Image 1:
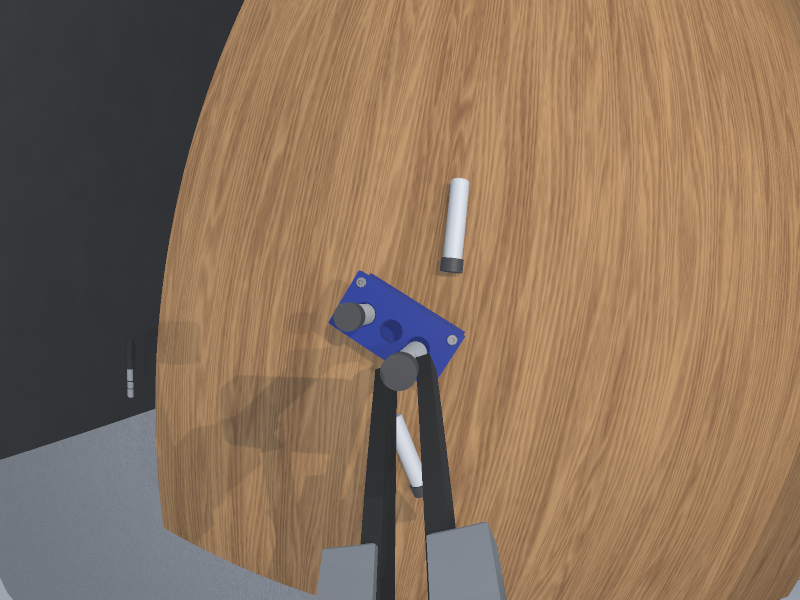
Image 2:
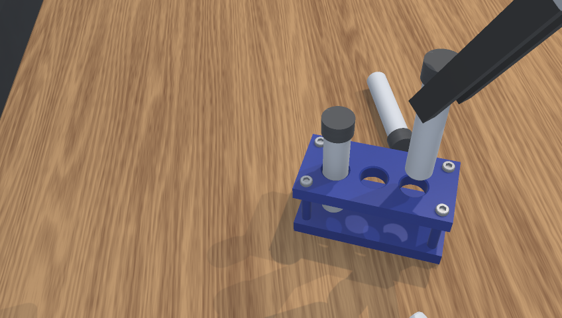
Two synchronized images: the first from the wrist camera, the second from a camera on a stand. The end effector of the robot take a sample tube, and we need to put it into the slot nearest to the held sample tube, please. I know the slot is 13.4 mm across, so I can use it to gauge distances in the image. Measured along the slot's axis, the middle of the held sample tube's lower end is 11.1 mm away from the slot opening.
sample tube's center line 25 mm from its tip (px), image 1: (410, 358)
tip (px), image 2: (418, 171)
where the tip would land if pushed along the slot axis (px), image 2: (415, 186)
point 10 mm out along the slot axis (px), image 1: (415, 350)
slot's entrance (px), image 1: (417, 348)
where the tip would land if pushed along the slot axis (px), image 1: (418, 349)
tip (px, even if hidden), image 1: (415, 352)
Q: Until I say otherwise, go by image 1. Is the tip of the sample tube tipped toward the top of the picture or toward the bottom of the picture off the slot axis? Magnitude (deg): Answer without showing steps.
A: 0°
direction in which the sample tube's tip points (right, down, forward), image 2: [0.03, 0.67, 0.74]
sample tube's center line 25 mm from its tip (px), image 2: (427, 132)
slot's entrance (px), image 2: (413, 185)
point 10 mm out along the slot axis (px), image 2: (416, 171)
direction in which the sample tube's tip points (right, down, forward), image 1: [0.14, 0.01, 0.99]
